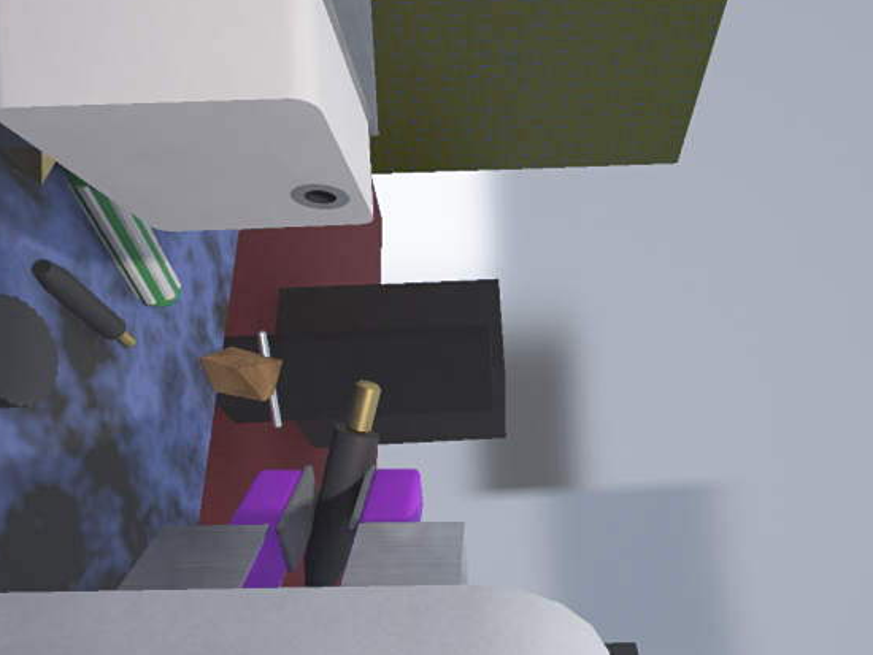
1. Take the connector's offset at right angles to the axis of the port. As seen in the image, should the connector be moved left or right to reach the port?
Left
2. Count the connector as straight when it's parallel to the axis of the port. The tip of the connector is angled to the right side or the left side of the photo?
It is angled to the right side.
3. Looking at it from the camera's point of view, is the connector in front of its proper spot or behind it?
behind
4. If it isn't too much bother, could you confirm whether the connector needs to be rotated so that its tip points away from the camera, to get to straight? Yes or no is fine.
Yes
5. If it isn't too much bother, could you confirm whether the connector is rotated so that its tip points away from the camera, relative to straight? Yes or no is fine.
No
